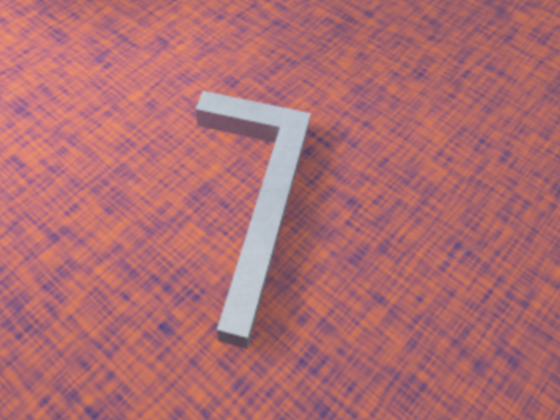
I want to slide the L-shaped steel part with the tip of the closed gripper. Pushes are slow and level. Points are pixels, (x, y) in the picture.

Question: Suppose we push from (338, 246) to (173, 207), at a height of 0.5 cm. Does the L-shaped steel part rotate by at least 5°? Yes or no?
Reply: Yes
